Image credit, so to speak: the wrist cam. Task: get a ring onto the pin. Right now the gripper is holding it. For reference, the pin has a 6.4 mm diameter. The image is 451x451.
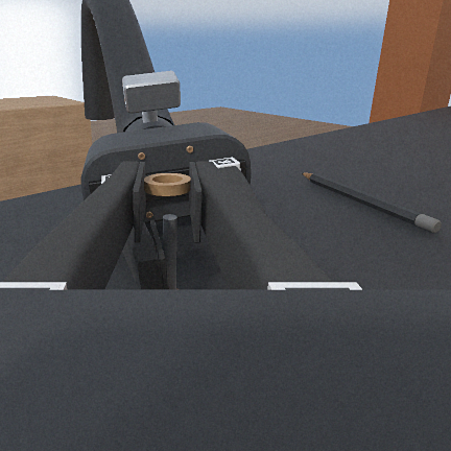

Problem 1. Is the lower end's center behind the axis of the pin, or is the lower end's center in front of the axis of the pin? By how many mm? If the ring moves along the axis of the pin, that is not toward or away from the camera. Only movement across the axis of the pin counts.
in front, 2.6 mm

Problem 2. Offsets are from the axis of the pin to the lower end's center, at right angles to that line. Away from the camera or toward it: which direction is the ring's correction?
Away from the camera.

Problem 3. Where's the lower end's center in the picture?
(167, 189)

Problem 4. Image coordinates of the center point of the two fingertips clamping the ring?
(167, 183)

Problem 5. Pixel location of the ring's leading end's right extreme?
(190, 189)

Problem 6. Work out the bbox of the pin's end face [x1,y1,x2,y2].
[162, 214, 176, 220]

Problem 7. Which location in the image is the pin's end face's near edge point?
(169, 220)

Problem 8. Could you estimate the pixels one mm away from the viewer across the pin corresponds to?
0.9

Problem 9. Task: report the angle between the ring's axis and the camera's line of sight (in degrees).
73°

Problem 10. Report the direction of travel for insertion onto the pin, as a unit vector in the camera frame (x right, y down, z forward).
[0.00, 0.95, 0.31]

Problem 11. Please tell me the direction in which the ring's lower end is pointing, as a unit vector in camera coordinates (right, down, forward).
[0.02, 0.97, 0.25]

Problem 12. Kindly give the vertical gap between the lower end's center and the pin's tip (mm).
14.0 mm

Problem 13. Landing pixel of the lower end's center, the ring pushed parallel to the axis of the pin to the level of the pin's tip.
(167, 219)
